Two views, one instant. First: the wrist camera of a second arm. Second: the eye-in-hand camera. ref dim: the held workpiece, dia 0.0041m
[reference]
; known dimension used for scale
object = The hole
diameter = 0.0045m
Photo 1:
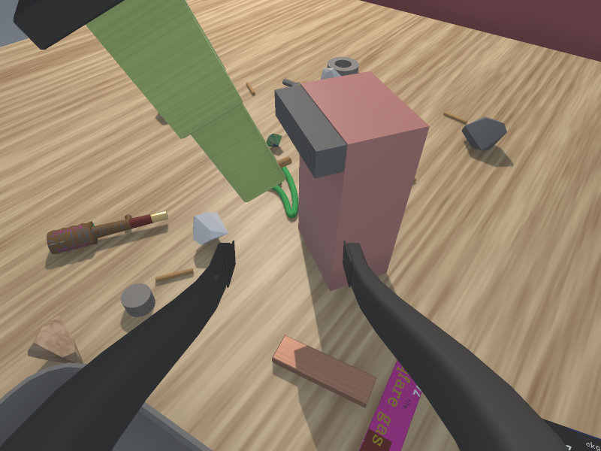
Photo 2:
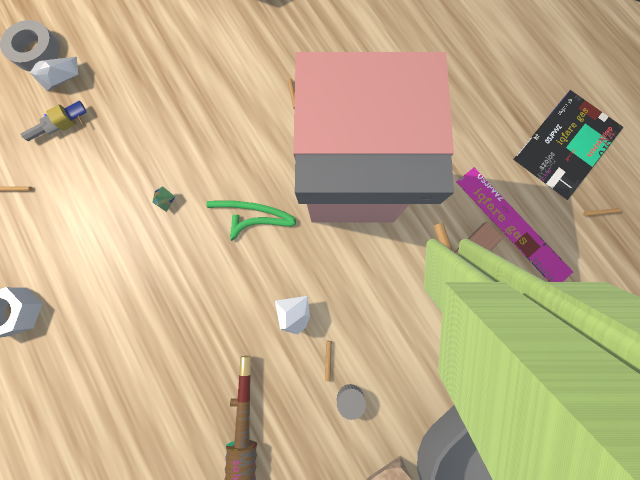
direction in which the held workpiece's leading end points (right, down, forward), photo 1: [0.81, -0.42, 0.41]
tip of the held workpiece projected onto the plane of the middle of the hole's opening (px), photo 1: (311, 155)
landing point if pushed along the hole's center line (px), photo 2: (436, 196)

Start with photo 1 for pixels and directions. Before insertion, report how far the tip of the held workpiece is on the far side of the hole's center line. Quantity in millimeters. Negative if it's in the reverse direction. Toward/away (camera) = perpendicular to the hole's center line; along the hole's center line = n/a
-4.1
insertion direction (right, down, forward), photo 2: [0.00, -0.98, 0.19]
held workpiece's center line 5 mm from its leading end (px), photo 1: (281, 163)
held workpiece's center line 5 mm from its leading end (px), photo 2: (442, 235)
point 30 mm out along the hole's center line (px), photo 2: (430, 267)

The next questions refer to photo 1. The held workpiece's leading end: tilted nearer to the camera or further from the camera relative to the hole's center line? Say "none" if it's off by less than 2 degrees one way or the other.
further

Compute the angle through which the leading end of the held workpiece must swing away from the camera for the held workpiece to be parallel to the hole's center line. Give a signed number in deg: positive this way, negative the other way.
-11.6

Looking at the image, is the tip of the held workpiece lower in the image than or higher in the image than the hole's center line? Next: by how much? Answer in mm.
0.6 mm lower
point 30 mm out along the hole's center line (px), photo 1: (253, 166)
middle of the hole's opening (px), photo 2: (426, 198)
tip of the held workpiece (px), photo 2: (438, 224)
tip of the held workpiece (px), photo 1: (289, 159)
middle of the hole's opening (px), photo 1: (308, 154)

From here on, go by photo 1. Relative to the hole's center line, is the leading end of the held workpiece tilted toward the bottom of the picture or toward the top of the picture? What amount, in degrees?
9.0 degrees up

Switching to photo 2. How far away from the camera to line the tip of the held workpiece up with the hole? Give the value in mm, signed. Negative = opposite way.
0.9
